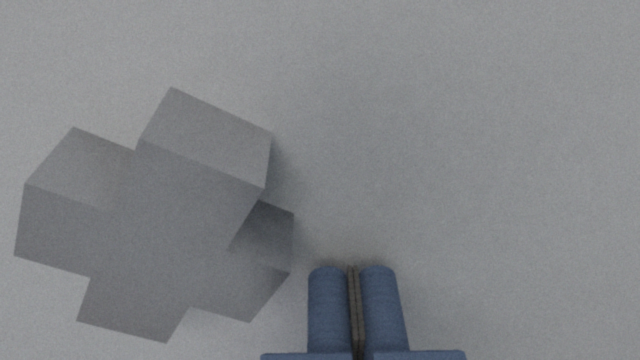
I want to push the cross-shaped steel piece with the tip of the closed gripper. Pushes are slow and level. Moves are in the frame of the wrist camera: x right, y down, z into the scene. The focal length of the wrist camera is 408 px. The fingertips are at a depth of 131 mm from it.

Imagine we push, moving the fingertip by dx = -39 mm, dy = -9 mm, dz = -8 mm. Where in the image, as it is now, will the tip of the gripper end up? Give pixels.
(224, 260)

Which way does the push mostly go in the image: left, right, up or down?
left

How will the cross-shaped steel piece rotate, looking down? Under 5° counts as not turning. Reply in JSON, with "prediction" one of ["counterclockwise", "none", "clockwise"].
{"prediction": "clockwise"}

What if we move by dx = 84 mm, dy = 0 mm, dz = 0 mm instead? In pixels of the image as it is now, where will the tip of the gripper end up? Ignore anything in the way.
(612, 283)
